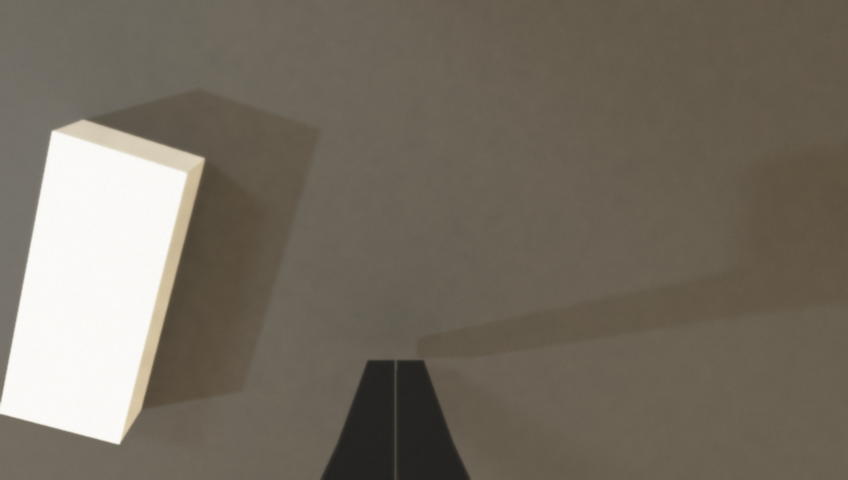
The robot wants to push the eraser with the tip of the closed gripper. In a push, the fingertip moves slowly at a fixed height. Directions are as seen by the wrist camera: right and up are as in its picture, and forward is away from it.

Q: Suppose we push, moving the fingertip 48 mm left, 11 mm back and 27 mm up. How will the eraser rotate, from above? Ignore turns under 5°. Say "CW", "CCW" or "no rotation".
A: CCW

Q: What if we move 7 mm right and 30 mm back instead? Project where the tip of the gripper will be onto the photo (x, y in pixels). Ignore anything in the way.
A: (438, 405)
